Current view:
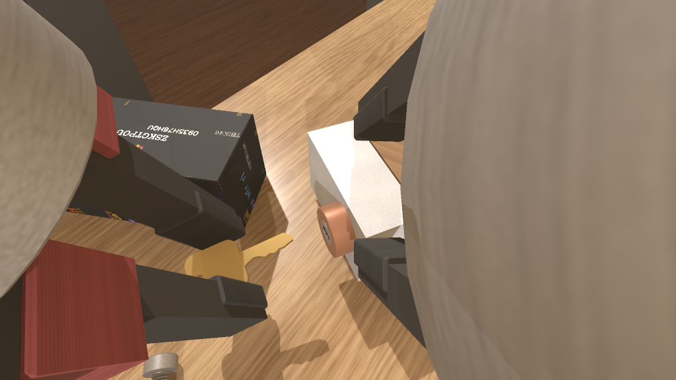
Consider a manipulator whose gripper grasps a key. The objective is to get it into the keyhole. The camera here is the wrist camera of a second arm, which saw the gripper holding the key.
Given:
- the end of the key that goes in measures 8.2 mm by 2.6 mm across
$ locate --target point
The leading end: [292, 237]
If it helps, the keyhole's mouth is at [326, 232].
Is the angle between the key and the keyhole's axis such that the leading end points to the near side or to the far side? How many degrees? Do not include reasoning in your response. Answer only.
near side, 5°
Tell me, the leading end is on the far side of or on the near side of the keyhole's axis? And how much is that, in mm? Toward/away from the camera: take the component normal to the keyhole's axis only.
Can't tell exactly from this view: probably between 16.0 mm to the near side and 4.0 mm to the near side. I'd look again from closer, or from another side.
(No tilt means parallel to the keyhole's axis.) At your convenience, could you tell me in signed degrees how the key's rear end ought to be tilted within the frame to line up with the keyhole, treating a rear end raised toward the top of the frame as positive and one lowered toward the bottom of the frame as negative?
+5°
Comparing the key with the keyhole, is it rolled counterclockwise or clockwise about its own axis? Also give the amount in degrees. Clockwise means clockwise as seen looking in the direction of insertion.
Hard to tell from this view: somewhere between 14° clockwise and 14° counterclockwise. A closer look or another angle would help.
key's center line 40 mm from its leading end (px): [215, 273]
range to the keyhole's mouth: 17.6 cm
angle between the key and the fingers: 78°
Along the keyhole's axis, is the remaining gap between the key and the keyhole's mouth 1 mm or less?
no
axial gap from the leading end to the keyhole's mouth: 18.8 mm
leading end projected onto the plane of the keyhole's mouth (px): [326, 225]
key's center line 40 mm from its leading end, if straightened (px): [210, 266]
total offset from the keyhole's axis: 8.8 mm
